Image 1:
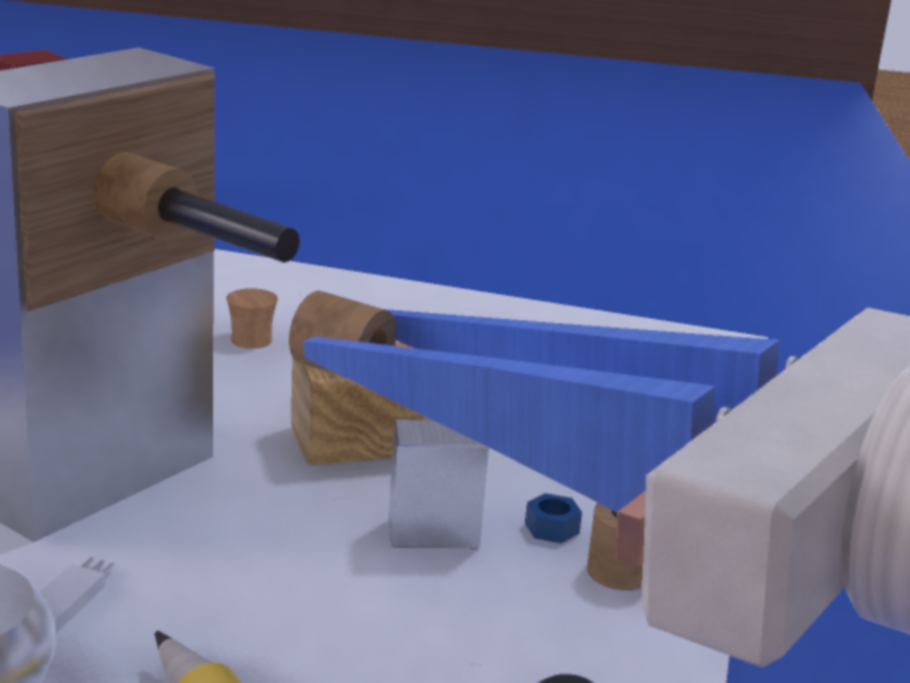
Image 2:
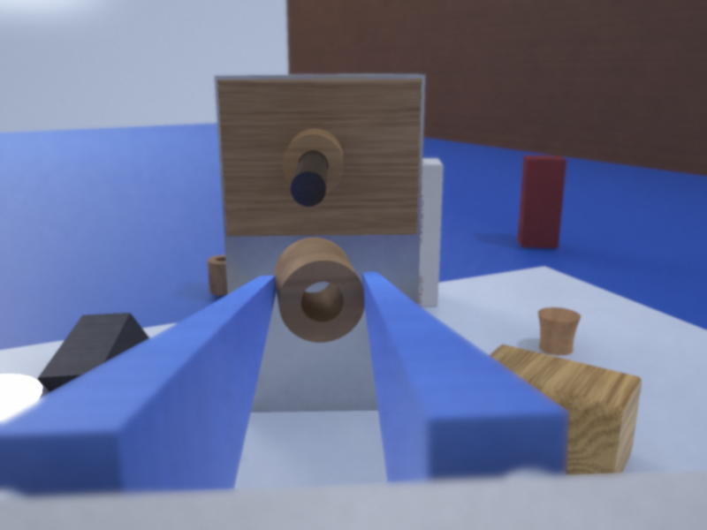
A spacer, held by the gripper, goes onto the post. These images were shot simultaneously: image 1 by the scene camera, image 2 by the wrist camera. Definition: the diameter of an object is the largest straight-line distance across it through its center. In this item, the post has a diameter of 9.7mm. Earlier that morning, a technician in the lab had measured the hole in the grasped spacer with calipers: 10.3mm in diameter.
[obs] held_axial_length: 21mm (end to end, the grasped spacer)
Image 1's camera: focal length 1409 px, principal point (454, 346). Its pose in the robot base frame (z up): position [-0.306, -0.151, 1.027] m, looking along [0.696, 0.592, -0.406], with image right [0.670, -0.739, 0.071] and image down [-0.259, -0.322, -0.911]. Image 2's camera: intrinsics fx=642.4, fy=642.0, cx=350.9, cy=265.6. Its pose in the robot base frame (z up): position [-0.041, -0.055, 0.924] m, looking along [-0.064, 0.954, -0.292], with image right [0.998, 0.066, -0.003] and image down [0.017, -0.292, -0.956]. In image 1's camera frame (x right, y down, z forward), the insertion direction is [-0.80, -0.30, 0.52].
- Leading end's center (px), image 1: (310, 327)
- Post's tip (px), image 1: (287, 245)
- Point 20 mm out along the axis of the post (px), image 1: (343, 265)
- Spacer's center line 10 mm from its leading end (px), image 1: (340, 336)
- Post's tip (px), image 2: (308, 189)
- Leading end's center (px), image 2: (313, 274)
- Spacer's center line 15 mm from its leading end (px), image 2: (319, 293)
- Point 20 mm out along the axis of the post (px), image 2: (305, 203)
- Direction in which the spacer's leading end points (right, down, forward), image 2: [-0.16, -0.29, 0.94]
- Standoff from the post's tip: 8.0 mm
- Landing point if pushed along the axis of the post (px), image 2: (314, 266)
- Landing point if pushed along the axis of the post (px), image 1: (288, 318)
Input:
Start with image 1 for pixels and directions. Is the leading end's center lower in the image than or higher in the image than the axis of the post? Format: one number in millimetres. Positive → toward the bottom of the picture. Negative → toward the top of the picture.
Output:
18.7
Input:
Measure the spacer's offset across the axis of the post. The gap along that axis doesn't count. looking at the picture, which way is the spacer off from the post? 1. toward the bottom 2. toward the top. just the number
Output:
1
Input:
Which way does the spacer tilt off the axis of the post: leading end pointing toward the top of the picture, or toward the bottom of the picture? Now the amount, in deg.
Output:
3 degrees down
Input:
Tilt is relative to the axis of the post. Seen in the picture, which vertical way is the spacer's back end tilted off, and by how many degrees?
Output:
Up, 3°
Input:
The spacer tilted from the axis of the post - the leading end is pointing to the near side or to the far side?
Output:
Near side
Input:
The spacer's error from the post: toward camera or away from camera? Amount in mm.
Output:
Away from camera, 11.3 mm.
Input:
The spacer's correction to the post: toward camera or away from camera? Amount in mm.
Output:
Toward camera, 11.3 mm.
